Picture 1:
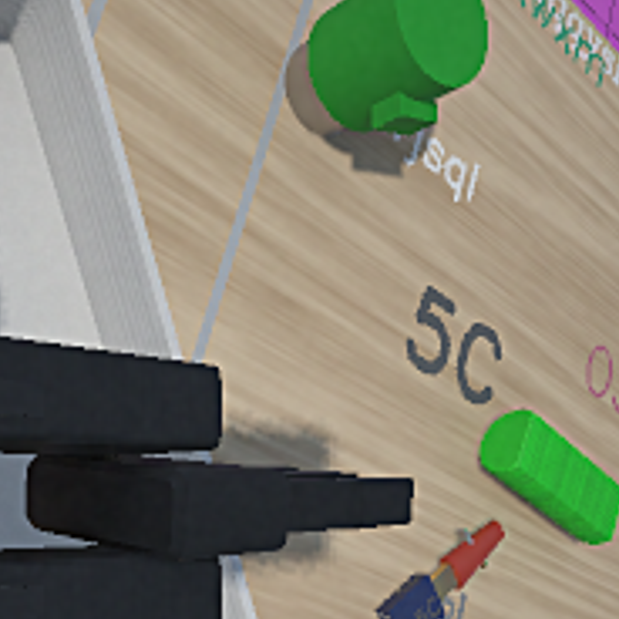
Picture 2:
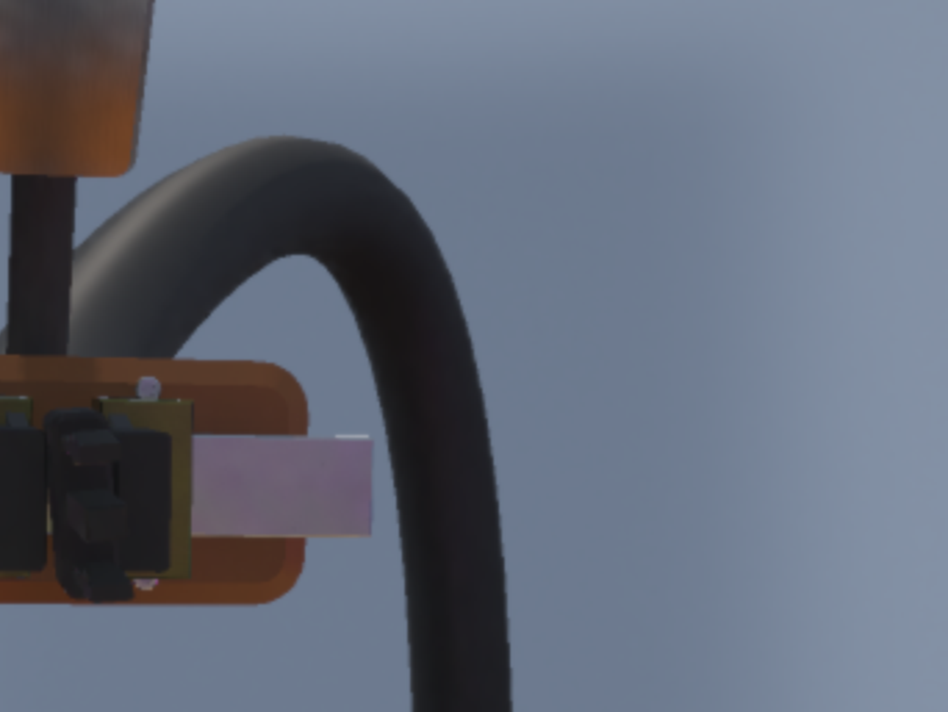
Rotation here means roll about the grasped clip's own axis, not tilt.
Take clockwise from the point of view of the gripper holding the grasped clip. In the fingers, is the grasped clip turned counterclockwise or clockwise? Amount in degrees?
6° clockwise
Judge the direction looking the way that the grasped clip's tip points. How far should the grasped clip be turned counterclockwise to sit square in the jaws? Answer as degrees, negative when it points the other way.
6
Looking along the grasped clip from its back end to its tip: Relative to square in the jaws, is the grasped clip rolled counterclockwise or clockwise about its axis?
Clockwise
